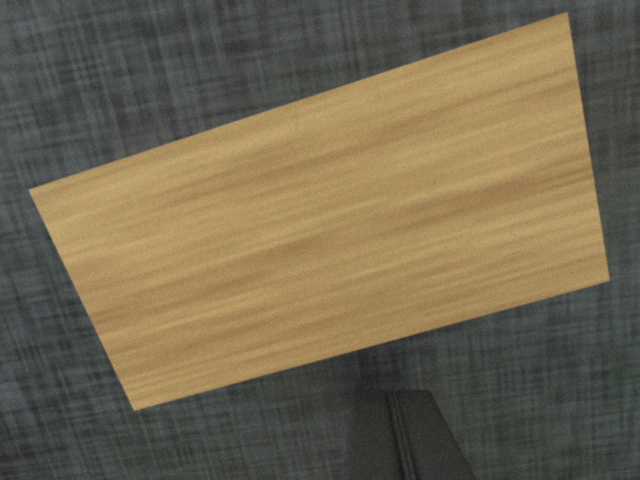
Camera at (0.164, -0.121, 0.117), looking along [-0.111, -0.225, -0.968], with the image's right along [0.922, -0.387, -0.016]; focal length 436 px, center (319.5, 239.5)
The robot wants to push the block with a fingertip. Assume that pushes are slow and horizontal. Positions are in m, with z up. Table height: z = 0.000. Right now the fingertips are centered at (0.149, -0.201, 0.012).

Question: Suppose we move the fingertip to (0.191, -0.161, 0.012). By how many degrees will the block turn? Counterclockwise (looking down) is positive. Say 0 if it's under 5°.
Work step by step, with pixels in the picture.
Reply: The push goes from (389, 425) to (490, 239).
In the picture, it goes mostly up.
The center of mass is at (324, 221).
The push's line passes right of the center of mass.
Pushing up, right of the center of mass, turns it counterclockwise.
Answer: 22
